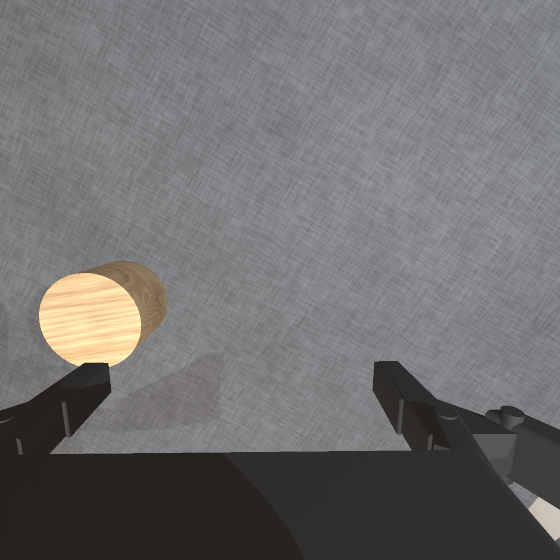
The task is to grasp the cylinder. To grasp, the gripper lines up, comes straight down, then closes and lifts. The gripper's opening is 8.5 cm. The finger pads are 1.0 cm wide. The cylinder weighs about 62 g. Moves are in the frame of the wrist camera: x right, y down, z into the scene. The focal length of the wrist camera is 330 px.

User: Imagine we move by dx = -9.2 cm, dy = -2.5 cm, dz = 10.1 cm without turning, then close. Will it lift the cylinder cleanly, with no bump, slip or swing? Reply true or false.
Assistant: true

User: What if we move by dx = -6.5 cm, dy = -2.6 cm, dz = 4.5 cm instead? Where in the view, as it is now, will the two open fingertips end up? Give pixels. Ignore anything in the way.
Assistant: [19, 292] and [205, 292]

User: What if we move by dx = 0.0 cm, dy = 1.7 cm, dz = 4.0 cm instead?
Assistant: [156, 387] and [347, 386]
